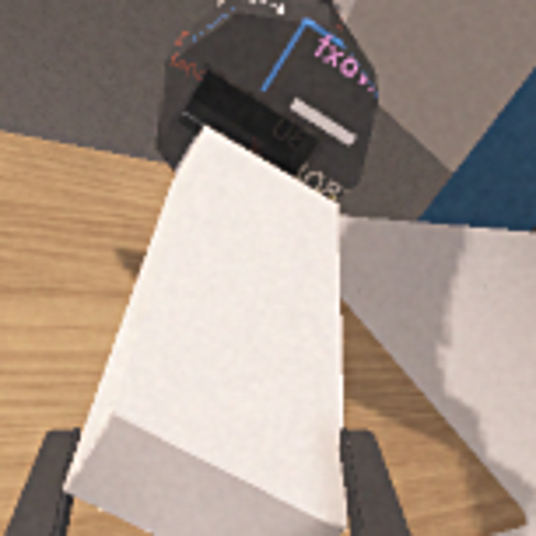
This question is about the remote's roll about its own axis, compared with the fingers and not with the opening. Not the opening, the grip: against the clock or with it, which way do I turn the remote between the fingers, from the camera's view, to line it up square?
against

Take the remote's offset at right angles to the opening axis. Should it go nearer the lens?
No

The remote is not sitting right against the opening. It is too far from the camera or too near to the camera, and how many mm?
Too near to the camera, by 4.0 mm.

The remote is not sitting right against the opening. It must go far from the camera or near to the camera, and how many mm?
Far from the camera, by 4.0 mm.

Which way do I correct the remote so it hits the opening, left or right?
left

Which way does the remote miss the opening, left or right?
right
